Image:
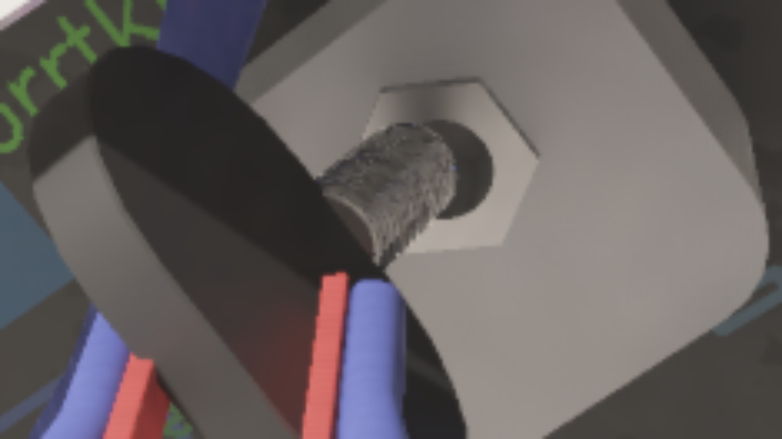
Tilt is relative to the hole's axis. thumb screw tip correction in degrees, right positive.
-10

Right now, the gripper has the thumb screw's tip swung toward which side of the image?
Right

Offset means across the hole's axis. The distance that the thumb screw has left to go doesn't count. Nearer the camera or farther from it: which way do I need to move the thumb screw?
Farther from it.

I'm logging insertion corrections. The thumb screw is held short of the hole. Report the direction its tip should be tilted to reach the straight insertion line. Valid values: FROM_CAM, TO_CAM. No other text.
TO_CAM

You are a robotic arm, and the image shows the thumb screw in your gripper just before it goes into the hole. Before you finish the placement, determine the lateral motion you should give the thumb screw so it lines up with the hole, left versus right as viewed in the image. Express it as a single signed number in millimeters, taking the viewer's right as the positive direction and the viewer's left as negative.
+3 mm
